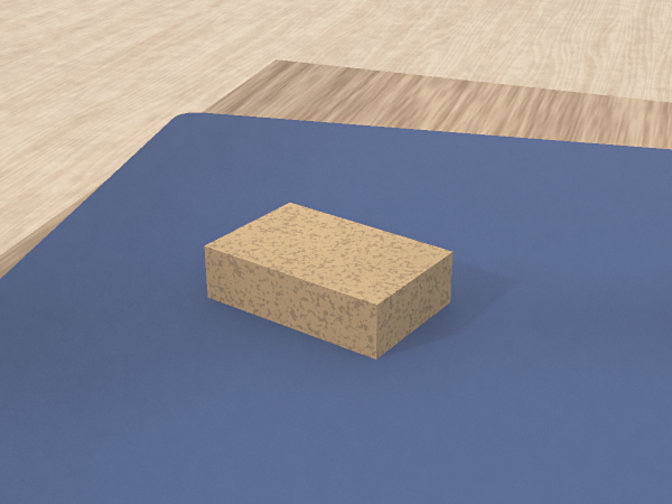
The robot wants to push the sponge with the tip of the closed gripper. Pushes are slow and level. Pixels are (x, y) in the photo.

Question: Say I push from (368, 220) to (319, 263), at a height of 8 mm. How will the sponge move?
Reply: It slides, and turns counterclockwise by about 15° (seen from above).
